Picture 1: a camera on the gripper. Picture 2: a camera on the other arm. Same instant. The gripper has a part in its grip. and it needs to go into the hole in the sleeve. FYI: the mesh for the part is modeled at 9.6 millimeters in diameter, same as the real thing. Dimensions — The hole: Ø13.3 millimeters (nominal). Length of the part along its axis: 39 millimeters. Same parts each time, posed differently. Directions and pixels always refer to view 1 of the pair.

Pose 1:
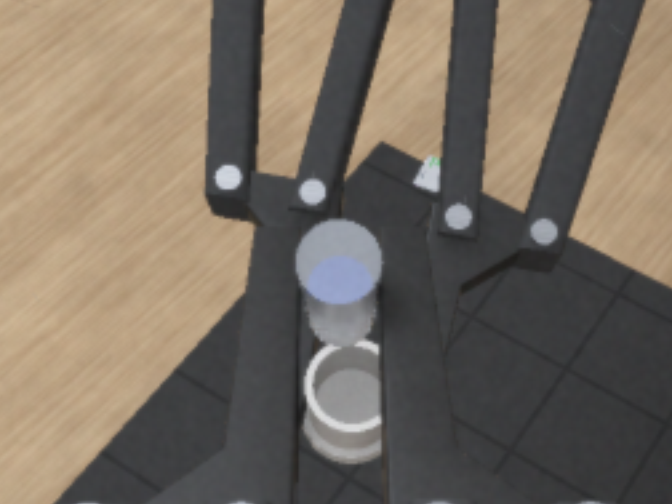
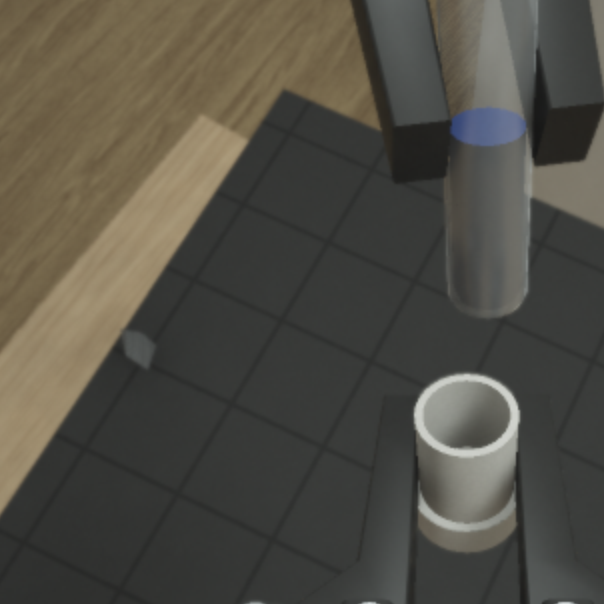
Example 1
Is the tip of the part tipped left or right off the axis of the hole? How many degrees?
0°
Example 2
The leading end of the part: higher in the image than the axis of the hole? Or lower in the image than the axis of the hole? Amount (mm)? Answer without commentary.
higher, 4 mm
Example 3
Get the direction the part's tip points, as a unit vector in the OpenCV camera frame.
[-0.01, 0.16, 0.99]

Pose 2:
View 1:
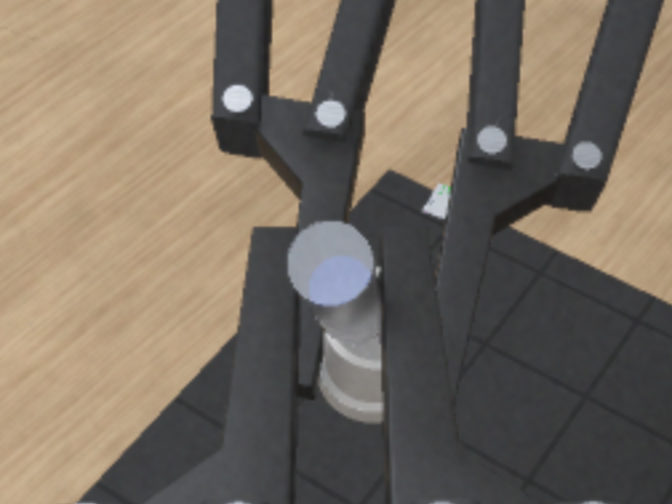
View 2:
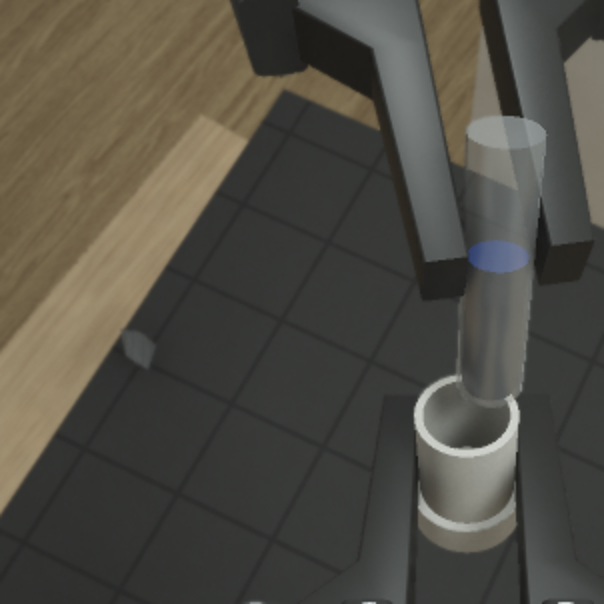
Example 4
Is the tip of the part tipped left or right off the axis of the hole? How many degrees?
right, 4°
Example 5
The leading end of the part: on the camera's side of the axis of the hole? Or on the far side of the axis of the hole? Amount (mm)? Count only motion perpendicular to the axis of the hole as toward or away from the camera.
camera's side, 1 mm
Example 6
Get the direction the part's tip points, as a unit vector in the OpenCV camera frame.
[0.06, 0.15, 0.99]

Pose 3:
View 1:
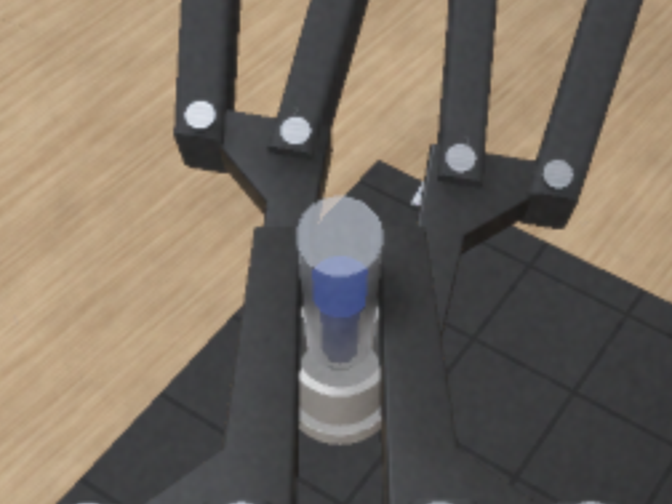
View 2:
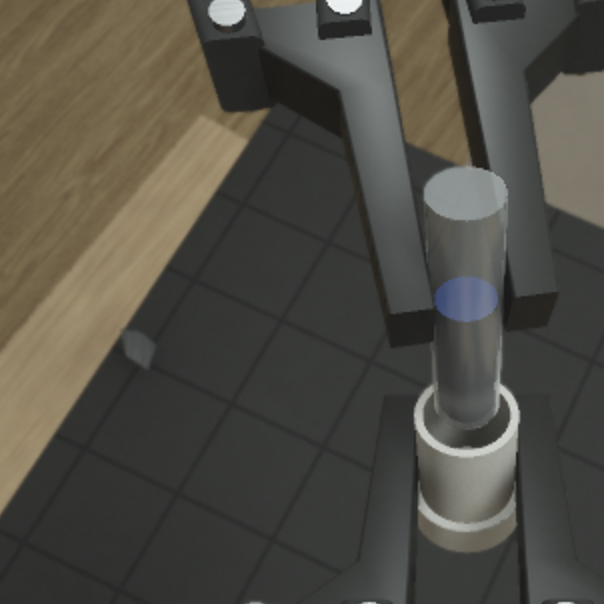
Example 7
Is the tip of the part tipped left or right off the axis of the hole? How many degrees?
0°
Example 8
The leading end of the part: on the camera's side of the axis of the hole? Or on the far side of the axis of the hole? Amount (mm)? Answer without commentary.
0 mm
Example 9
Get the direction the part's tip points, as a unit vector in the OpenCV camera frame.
[-0.02, 0.32, 0.95]

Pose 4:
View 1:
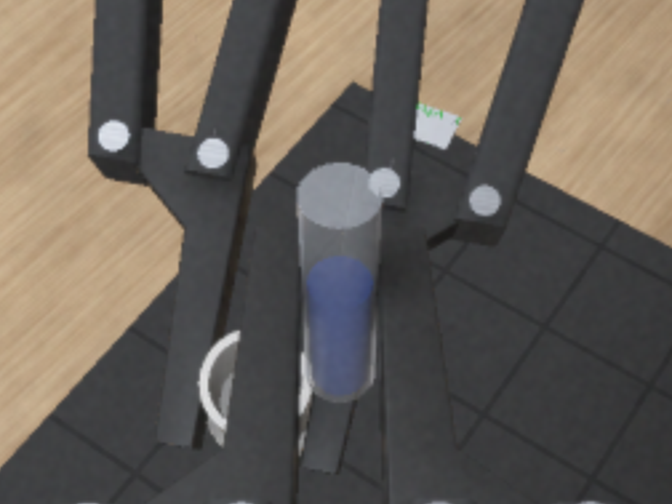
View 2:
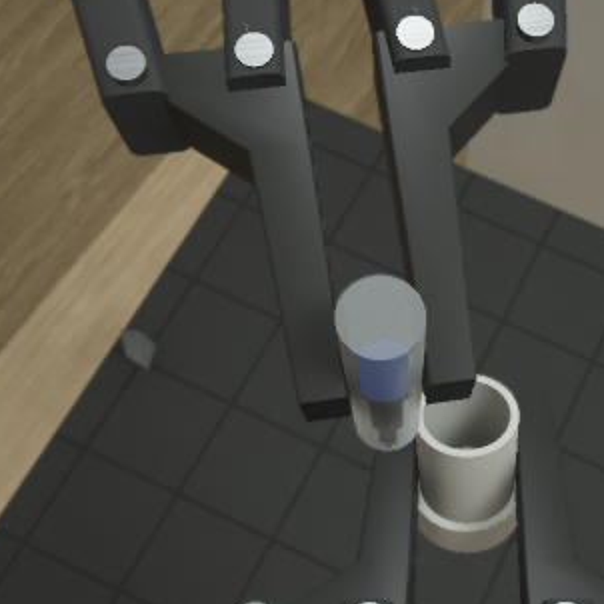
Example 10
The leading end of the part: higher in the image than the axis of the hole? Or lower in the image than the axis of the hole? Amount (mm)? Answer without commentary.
higher, 1 mm
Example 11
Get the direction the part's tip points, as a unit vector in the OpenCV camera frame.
[-0.01, 0.57, 0.82]
